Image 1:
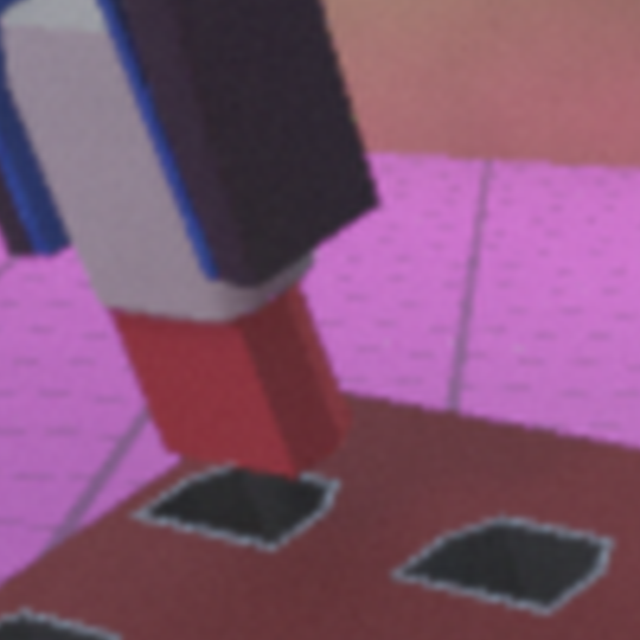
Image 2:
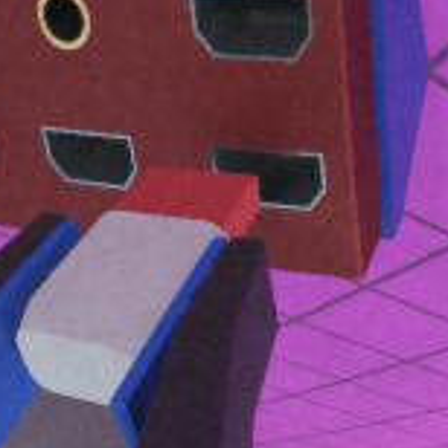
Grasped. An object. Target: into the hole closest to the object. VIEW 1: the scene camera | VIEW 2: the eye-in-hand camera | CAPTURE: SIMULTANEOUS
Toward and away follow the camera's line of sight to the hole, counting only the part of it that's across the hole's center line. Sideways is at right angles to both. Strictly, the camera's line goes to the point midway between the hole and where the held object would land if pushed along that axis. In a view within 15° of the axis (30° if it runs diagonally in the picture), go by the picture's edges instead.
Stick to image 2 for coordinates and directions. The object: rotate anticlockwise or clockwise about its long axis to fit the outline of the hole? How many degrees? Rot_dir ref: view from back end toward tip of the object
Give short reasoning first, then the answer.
Across its tip, its midline runs from (157, 190) to (260, 200)
Matched to the hole, that would run from (157, 190) to (260, 200)
So it's rolled about 0°
Final answer: 0°
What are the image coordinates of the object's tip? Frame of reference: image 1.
(269, 440)
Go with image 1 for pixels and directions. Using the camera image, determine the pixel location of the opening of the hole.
(246, 502)
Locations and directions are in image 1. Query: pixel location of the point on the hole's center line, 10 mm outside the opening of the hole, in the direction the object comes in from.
(210, 408)
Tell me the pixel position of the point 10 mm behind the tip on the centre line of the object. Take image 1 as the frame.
(231, 342)
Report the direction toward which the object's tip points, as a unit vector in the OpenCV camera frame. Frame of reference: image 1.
[0.29, 0.84, 0.46]
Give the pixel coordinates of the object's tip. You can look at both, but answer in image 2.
(207, 195)
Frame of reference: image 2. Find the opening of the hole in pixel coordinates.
(268, 178)
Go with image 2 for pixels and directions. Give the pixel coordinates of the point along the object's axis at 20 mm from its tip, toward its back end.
(157, 264)
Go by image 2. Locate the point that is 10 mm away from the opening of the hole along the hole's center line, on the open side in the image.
(246, 208)
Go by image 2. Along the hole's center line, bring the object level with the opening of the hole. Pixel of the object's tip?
(226, 172)
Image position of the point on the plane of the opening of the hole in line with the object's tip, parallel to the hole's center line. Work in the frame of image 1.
(297, 516)
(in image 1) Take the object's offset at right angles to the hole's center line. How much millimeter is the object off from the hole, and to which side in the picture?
3.9 mm to the right
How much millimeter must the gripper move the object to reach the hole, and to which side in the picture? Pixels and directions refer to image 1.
3.9 mm to the left
